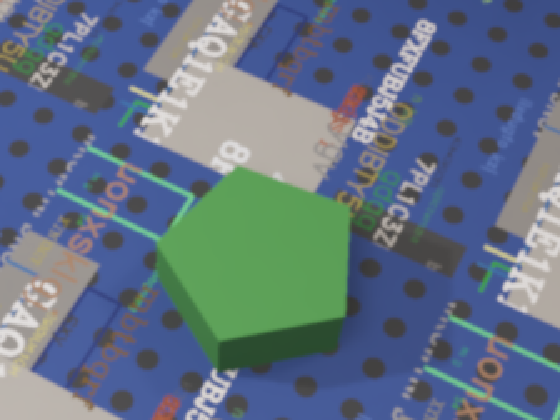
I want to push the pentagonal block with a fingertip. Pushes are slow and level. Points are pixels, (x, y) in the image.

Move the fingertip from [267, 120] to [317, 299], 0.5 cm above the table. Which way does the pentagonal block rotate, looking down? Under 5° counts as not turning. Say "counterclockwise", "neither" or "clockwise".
clockwise

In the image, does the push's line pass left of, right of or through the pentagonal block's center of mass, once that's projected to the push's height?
Right of it

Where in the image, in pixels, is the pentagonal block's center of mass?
[259, 270]

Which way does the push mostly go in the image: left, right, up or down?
down
